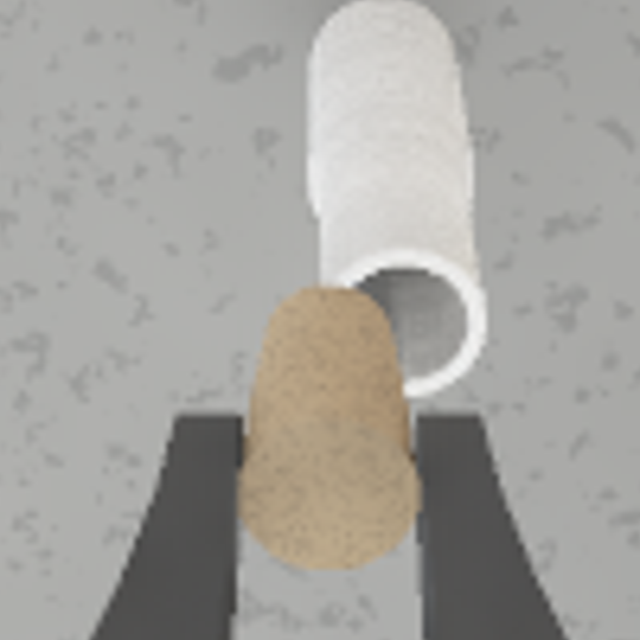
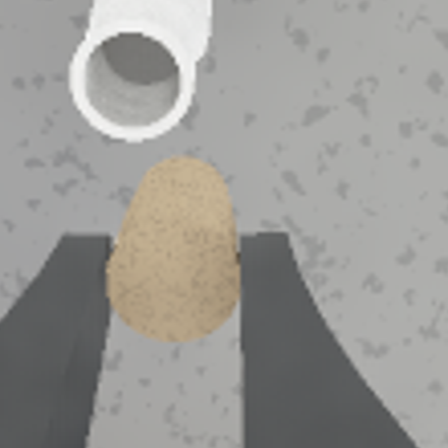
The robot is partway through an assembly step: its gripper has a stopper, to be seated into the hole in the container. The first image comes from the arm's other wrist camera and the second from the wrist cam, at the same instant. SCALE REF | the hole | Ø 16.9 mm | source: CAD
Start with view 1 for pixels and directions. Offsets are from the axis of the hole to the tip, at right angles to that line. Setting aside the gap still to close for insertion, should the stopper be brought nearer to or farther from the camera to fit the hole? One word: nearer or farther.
farther
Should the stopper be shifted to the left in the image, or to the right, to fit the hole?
It should be shifted to the right.
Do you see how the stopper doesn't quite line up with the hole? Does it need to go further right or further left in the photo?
It needs to go further right.
